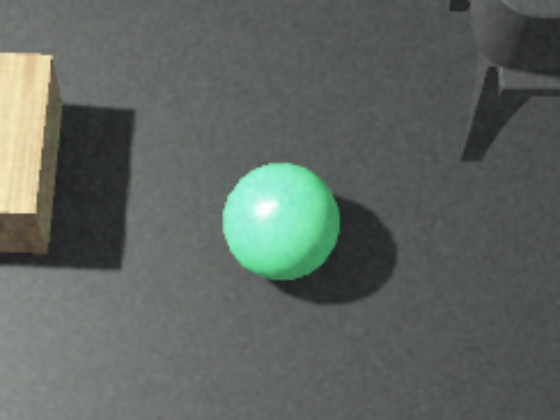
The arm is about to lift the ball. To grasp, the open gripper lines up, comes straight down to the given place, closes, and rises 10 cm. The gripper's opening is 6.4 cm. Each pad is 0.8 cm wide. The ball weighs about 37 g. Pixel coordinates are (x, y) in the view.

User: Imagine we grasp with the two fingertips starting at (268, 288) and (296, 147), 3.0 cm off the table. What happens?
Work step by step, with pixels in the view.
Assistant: Way in: clear.
The fingers overlap it by 1.9 cm from their tips.
Width at the pads: 4.7 cm
Once gripped, the pads press on it about 10° from head-on.
Weight: about 37 g
Center of mass: (281, 221), 0.1 cm horizontally from the middle of where it's gripped
The pads can hold that.
Answer: It's held firmly, and lifts cleanly.
